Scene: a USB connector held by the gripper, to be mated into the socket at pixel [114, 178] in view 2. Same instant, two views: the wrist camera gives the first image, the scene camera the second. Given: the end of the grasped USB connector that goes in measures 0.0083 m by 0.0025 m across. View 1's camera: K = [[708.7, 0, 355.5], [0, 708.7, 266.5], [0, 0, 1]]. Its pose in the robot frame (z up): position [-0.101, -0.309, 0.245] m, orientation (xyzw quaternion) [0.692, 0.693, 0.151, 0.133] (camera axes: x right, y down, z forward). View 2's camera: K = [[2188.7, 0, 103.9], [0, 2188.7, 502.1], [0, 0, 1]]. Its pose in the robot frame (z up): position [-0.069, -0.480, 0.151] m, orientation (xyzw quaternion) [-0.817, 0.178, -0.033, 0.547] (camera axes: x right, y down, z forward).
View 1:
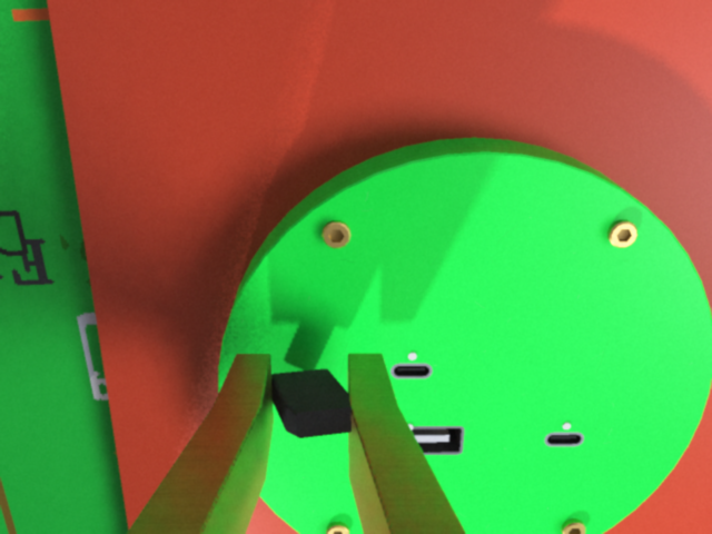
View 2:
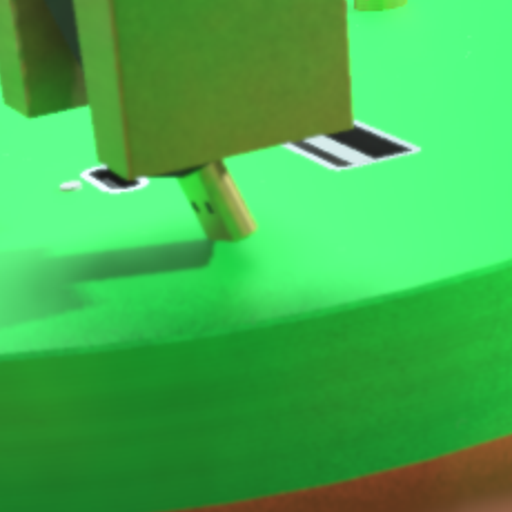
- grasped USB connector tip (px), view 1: (295, 376)
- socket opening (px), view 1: (411, 371)
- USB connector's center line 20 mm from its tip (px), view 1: (310, 399)
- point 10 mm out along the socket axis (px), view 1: (415, 394)
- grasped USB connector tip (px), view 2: (233, 235)
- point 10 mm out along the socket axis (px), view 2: (99, 72)
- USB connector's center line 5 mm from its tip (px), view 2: (205, 181)
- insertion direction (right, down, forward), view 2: [0.14, 0.91, 0.40]
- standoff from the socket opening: 1.1 mm
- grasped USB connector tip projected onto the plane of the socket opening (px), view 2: (235, 248)
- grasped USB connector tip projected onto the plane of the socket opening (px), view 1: (295, 373)
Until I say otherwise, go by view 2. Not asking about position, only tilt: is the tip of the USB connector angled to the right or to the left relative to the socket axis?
right
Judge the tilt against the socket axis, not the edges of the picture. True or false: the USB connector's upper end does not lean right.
true
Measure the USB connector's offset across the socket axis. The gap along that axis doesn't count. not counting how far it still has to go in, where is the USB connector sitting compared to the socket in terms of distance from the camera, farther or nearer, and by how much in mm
nearer, 26.5 mm
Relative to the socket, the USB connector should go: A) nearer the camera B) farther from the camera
B
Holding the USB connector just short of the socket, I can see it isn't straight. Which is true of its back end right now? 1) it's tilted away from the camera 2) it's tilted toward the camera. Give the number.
1
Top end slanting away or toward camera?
away
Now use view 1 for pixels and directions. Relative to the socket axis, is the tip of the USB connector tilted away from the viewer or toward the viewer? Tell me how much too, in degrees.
away, 17°
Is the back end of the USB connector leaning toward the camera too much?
Yes
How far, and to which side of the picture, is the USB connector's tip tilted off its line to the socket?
13° to the left
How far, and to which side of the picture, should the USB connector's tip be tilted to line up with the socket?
13° to the right
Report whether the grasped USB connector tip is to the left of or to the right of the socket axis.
left
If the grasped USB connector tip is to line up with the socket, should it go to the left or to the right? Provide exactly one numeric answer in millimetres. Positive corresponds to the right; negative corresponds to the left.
28.2
